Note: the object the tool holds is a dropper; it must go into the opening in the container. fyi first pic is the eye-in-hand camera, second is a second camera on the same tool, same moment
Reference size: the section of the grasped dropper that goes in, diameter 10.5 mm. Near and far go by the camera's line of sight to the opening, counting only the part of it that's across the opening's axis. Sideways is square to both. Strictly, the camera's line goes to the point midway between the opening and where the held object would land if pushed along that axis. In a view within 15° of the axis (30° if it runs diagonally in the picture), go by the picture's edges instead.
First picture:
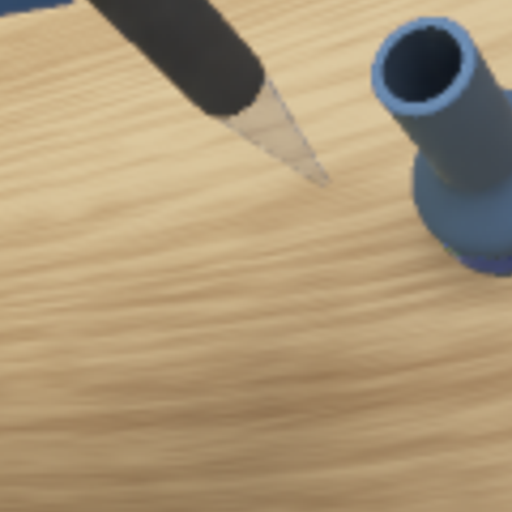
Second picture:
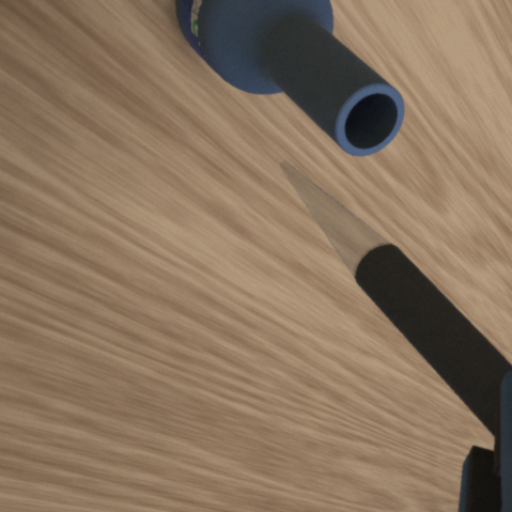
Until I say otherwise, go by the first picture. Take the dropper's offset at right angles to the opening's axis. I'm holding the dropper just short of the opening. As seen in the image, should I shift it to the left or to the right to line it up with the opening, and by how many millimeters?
To the right, 26.0 mm
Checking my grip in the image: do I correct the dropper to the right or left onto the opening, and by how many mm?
Right, 26.0 mm
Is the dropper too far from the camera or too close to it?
Too close to the camera, by 10.8 mm.
